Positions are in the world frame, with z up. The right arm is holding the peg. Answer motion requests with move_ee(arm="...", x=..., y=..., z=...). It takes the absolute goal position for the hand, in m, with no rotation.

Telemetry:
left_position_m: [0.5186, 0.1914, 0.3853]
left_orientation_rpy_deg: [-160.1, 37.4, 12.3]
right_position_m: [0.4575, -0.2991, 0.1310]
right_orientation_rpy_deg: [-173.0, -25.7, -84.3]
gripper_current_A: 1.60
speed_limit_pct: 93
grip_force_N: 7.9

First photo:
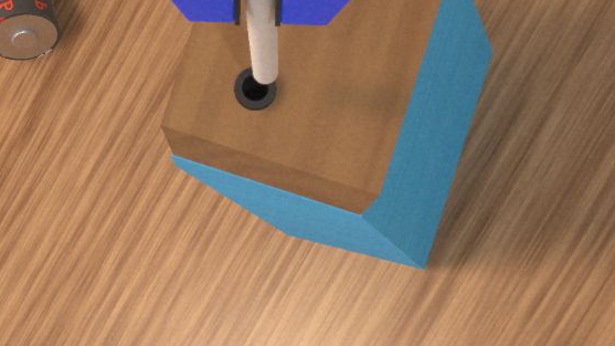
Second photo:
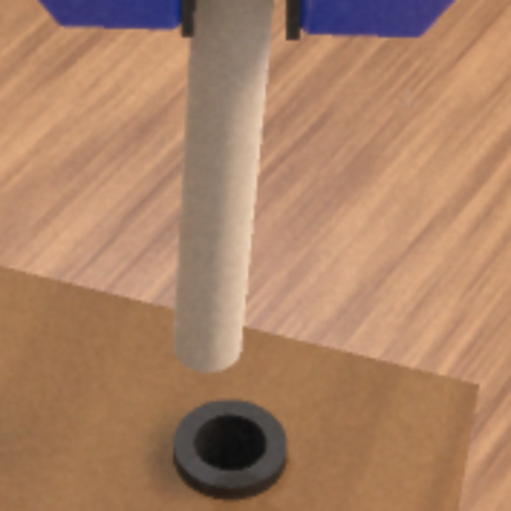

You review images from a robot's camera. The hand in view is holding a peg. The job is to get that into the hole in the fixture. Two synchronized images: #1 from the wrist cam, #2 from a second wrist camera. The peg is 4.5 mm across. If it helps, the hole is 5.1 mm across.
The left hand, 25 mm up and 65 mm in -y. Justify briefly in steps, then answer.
Now at [0.5186, 0.1914, 0.3853]
Move by [0.0000, -0.0650, 0.0250]
x: 0.5186 + 0.0000 = 0.5186
y: 0.1914 - 0.0650 = 0.1264
z: 0.3853 + 0.0250 = 0.4103
Answer: move_ee(arm="left", x=0.5186, y=0.1264, z=0.4103)
